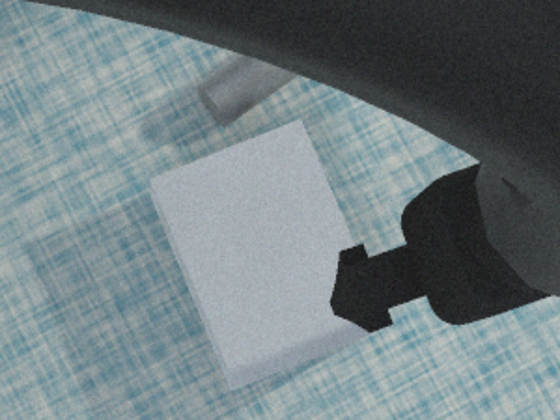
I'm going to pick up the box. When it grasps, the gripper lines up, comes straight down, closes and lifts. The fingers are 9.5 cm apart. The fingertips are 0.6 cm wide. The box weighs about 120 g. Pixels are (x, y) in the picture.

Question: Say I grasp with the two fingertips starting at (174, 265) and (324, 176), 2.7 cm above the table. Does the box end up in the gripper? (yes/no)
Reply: yes
